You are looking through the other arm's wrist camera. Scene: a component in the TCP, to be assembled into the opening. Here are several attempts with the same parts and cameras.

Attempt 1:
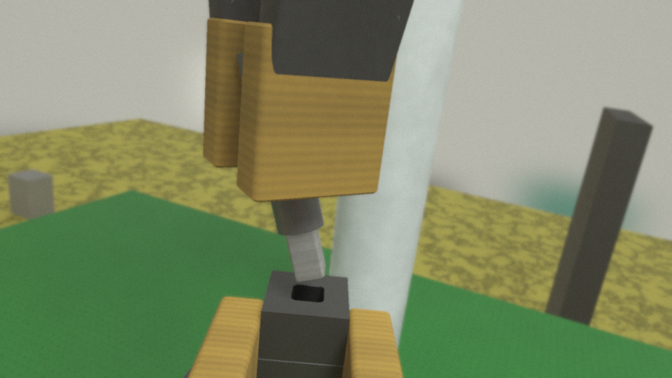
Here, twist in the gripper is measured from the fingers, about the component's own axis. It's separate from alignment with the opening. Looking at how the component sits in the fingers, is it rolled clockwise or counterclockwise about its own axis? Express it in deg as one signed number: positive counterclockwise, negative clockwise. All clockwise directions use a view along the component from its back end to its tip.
-30

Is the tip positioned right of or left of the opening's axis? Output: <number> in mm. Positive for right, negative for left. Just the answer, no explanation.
0.3

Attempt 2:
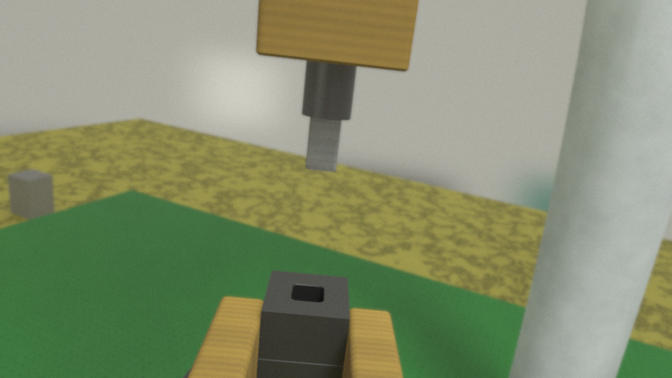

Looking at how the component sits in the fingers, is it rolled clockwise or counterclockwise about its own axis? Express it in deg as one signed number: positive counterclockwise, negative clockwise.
0

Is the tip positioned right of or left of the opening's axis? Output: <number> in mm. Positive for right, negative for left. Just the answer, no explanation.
0.0

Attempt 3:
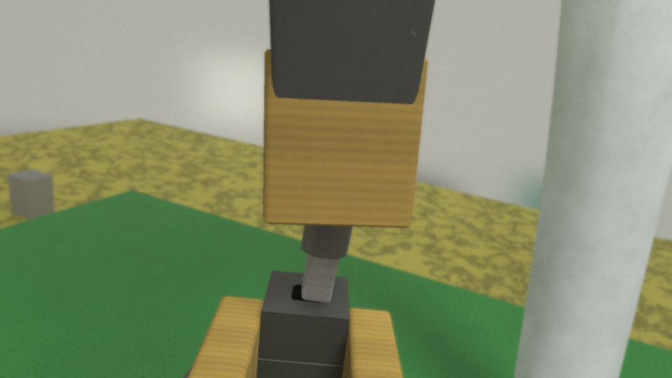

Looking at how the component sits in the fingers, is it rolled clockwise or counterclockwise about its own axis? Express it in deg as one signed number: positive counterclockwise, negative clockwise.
0

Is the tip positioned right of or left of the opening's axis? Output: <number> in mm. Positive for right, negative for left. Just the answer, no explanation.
1.7

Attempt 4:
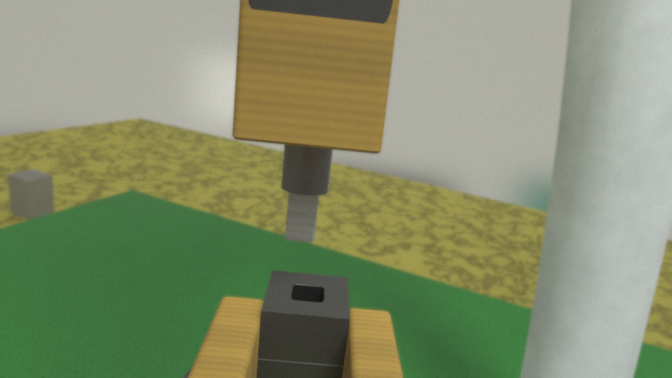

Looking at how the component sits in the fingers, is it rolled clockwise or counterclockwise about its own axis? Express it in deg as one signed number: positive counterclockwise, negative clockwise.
0

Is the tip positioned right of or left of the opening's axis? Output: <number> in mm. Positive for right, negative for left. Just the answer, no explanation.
-2.9

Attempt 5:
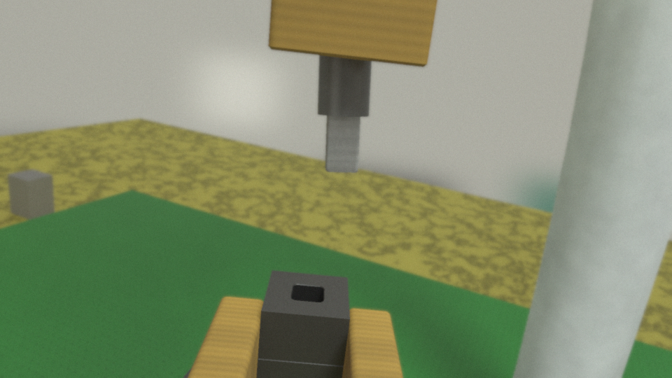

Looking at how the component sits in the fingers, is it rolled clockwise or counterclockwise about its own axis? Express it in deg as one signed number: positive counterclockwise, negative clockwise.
2

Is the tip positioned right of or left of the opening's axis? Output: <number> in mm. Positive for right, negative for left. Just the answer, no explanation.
4.0
